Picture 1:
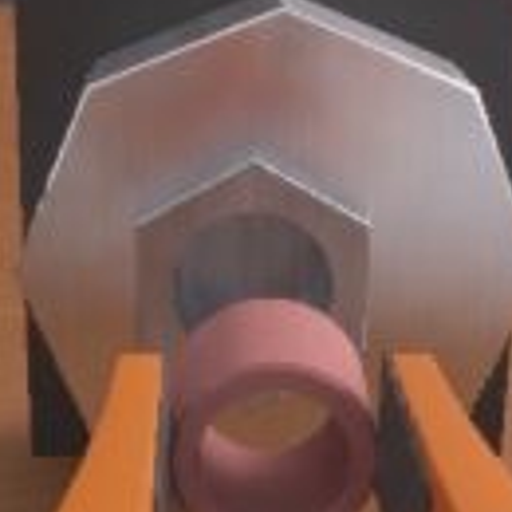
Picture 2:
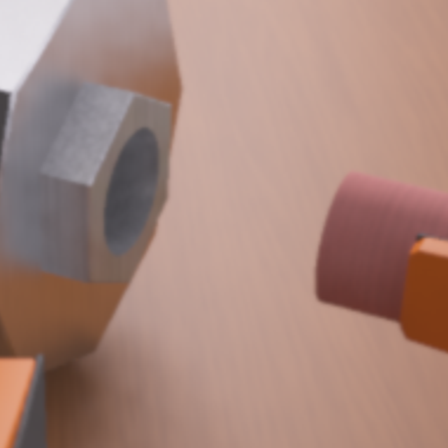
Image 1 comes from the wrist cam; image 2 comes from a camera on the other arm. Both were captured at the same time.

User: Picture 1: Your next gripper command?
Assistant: Move the grasped part 0.06 cm left and 0.08 cm to the far side. Then guide it straight in.
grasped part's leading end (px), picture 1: [267, 389]
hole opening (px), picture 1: [252, 289]
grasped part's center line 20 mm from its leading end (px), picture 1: [274, 457]
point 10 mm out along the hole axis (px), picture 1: [255, 311]
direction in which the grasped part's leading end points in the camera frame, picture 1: [0.02, -0.35, 0.93]
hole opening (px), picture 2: [132, 192]
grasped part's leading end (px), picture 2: [337, 237]
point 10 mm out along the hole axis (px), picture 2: [180, 204]
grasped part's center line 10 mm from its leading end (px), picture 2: [390, 250]
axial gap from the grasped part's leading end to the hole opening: 4.07 cm
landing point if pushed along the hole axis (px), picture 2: [133, 186]
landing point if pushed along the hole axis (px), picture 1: [256, 283]
